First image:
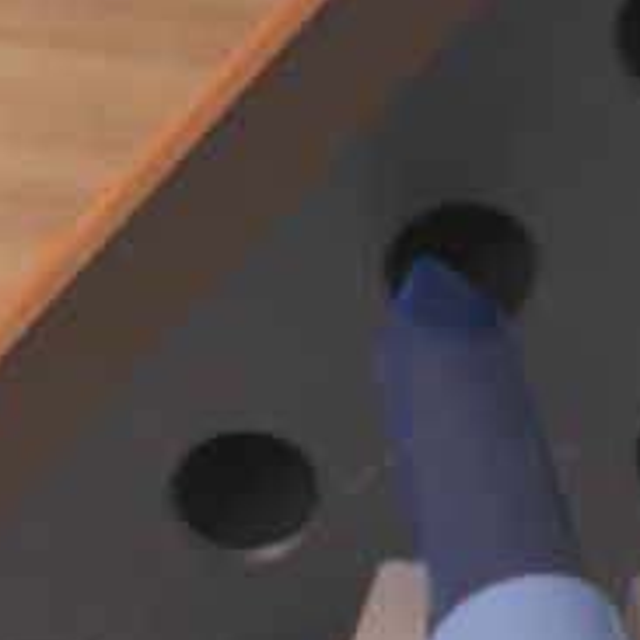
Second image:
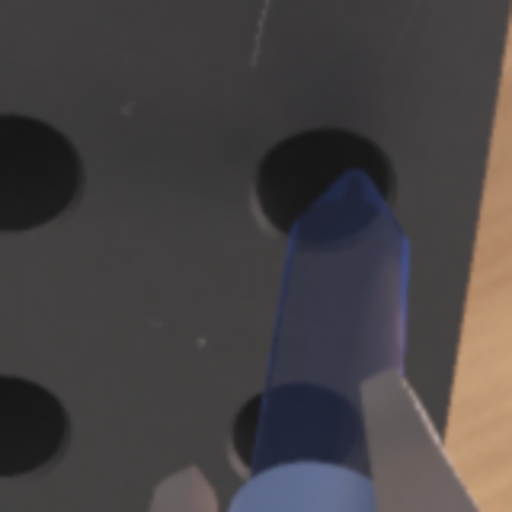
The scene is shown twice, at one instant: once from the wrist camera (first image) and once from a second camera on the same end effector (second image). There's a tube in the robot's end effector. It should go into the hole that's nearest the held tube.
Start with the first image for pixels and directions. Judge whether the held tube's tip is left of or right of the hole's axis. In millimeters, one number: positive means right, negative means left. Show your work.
Tip at (425, 270), hole at (462, 274)
Gap along the axis ≈ 0.4 mm
Pushed straight in, it lands at (425, 267)
Its miss has a component of 37.2 px left
Scale that way ≈ 10.82 px/mm
Offset = 37.2 / 10.82 = 3.4 mm
Answer: -3.4
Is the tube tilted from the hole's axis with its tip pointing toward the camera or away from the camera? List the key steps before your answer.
If it were straight, the tube would be seen about 33° from end-on
It's seen about 38° from end-on
Its back end leans 38 - 33 = 5° away from the camera, so its tip points toward the camera
Answer: toward
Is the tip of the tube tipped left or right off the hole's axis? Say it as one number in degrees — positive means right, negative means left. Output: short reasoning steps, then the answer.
Tip at (425, 270)
30 mm back along its center line: (488, 517)
If it were straight, that would be at (425, 497)
The difference has a component of 63.5 px right
At about 13.45 px/mm, that's 63.5 / 13.45 = 4.7 mm
Its back end leans asin(4.7 / 30) = 9° that way, so its tip points left
Answer: -9
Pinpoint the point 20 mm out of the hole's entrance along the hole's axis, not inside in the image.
(468, 414)
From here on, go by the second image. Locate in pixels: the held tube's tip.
(355, 181)
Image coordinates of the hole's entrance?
(323, 191)
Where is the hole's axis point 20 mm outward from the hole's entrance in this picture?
(343, 328)
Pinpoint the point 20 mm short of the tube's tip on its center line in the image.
(340, 321)
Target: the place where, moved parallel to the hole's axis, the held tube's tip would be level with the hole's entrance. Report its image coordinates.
(355, 178)
